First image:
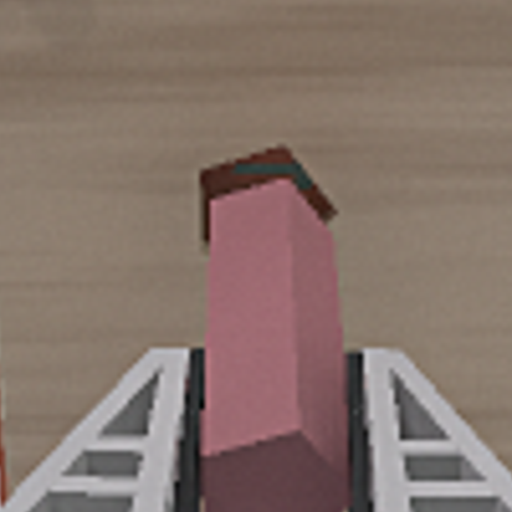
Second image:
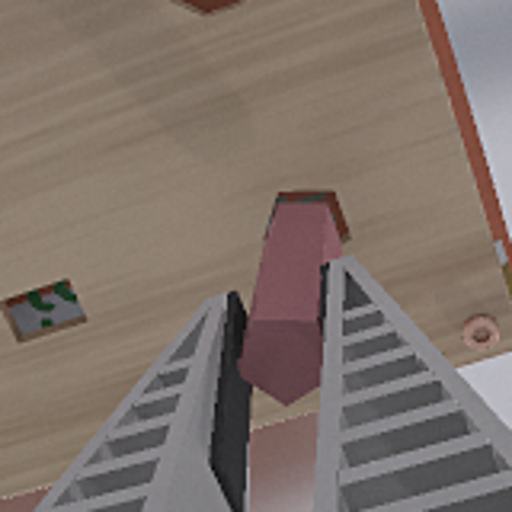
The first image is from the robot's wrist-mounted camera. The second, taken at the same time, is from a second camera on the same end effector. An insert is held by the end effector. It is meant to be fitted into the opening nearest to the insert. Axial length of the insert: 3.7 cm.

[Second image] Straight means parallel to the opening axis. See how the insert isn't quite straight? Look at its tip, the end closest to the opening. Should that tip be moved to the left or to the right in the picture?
Left
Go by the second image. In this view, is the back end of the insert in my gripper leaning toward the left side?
Yes
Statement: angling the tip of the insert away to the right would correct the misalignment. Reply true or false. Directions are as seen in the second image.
false
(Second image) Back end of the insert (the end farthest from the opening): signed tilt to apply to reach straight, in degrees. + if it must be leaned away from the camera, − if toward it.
4°
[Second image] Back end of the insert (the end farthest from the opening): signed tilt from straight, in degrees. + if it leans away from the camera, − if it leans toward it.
-4°
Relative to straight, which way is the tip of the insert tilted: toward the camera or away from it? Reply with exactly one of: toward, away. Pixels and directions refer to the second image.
away
